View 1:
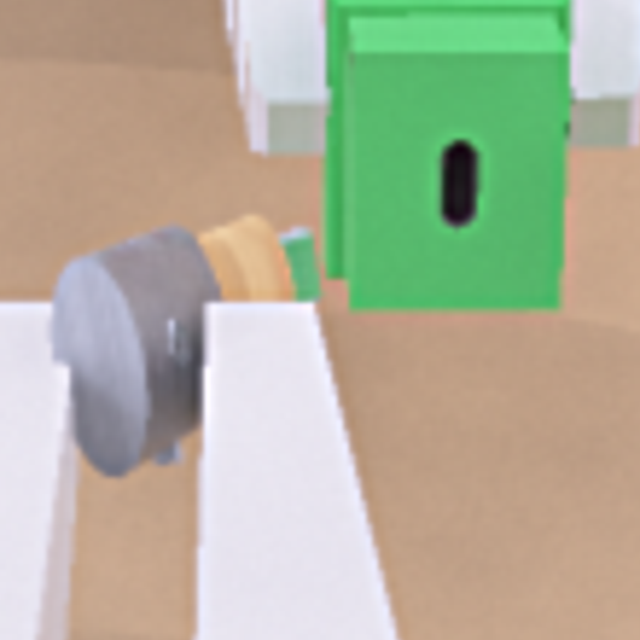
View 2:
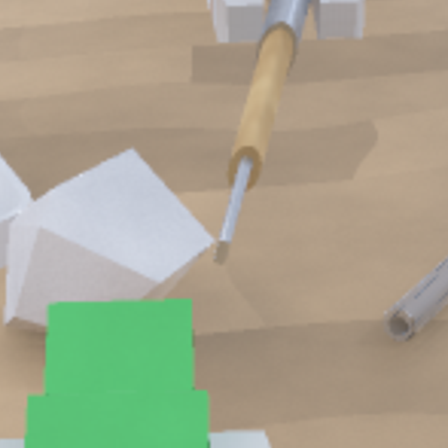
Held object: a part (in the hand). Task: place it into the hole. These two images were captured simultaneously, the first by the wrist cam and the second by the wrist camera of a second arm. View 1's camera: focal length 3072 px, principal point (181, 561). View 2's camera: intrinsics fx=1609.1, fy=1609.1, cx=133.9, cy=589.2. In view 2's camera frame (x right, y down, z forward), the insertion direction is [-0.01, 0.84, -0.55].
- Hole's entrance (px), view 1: (459, 184)
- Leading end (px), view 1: (307, 265)
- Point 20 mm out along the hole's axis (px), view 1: (477, 257)
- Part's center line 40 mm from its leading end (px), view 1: (145, 345)
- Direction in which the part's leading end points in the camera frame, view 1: [0.26, -0.20, 0.94]
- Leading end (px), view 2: (221, 252)
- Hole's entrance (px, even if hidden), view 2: (124, 360)
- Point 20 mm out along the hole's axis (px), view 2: (126, 234)
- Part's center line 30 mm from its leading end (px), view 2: (273, 62)
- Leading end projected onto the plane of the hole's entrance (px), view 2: (225, 364)
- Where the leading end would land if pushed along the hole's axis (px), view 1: (302, 200)
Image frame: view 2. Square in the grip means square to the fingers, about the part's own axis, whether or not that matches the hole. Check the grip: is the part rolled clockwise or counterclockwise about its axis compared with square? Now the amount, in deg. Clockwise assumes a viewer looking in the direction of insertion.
Counterclockwise, 10°
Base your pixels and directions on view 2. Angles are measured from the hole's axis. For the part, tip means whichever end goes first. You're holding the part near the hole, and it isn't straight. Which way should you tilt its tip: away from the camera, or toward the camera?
toward
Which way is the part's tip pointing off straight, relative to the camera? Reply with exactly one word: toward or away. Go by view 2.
away
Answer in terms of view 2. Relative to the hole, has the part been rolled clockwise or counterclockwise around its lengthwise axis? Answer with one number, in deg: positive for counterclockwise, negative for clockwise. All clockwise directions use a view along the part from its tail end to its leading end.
11
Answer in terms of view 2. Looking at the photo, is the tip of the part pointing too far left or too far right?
It's pointing too far left.
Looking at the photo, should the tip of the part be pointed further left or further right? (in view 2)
It should be pointed further right.
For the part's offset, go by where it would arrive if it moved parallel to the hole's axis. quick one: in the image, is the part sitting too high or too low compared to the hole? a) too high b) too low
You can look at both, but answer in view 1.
b
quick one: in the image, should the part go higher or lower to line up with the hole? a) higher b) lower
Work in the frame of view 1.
a
